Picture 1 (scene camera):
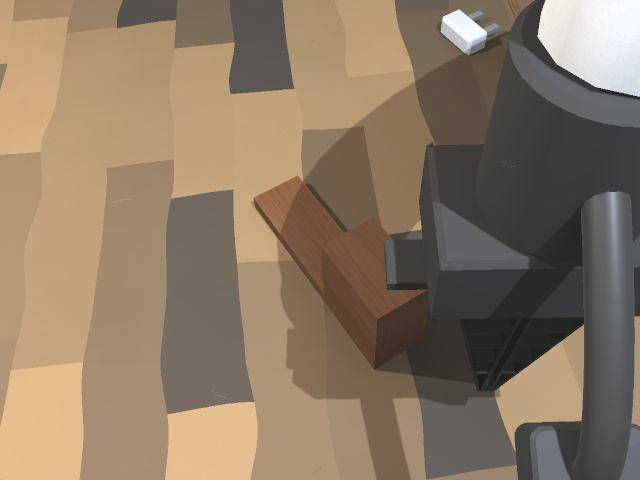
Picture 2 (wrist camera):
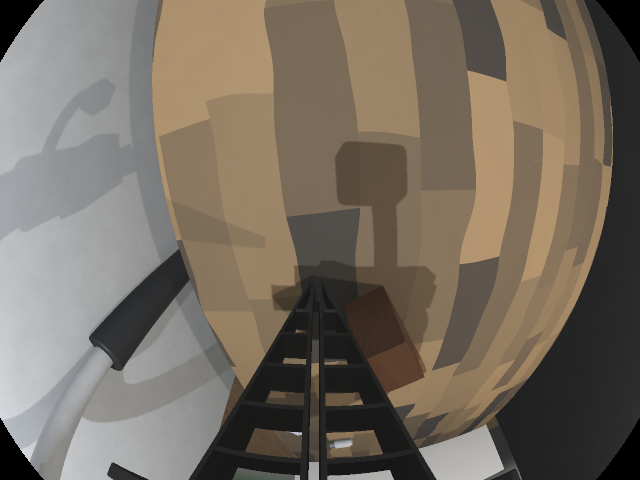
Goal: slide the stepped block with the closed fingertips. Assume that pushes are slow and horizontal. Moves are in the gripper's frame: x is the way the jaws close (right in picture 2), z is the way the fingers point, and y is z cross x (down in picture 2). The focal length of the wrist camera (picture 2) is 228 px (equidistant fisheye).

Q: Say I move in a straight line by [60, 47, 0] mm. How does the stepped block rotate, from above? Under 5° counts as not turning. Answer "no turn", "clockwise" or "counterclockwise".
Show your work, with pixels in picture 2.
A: The push goes from [316, 287] to [392, 336].
In picture 2, it goes mostly right.
The center of mass is at [388, 345]. Projected to the push's height, it's at [393, 360].
The push's line passes above the center of mass.
Pushing right, above the center of mass, turns it clockwise.
Answer: clockwise
